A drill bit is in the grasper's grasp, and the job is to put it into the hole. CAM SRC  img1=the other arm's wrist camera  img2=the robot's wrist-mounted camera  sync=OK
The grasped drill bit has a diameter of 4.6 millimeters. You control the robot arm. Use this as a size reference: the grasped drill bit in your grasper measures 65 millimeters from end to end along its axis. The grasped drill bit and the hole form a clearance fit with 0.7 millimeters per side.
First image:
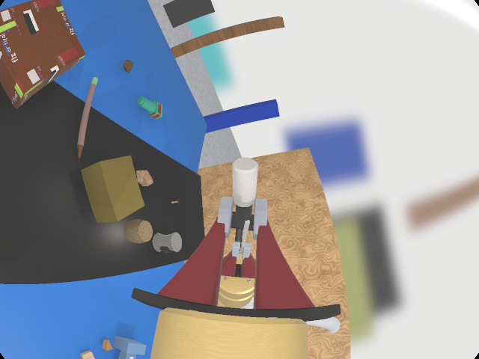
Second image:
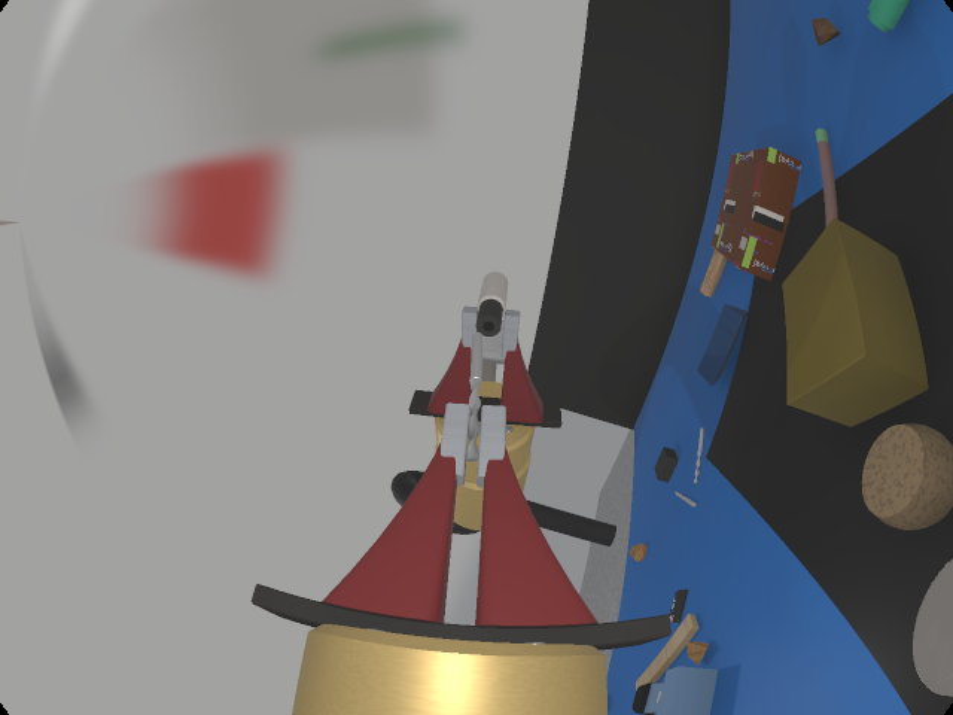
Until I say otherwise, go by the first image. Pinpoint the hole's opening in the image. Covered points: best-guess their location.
(243, 214)

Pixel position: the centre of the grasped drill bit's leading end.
(247, 221)

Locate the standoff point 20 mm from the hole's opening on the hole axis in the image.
(243, 227)

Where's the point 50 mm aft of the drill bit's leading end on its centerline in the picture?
(241, 247)

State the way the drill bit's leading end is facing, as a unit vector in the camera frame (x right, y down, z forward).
[0.10, -0.77, -0.63]

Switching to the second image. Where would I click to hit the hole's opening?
(488, 326)

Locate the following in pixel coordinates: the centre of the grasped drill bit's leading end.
(477, 335)

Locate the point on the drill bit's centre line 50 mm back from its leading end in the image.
(474, 423)

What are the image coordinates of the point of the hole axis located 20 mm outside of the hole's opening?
(484, 349)

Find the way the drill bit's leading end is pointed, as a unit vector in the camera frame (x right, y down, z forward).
[0.02, -0.66, 0.75]

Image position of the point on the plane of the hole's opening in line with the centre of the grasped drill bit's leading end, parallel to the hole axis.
(482, 311)

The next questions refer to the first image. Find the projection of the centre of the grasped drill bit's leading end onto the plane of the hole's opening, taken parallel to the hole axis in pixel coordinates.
(248, 206)

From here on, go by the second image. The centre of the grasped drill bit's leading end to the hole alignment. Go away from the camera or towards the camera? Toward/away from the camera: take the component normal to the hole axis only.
away

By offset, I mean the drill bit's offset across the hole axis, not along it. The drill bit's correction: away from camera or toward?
Away from the camera.

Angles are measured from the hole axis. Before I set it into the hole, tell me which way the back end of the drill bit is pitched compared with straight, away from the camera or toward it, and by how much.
Away from the camera by 2°

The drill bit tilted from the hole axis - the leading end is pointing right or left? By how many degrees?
left, 5°

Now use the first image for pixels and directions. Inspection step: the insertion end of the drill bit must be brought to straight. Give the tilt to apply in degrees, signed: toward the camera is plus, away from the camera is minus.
3°

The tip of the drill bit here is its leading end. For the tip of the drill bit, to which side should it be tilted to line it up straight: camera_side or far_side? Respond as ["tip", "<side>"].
["tip", "camera_side"]

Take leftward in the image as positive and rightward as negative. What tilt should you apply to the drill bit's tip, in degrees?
5°
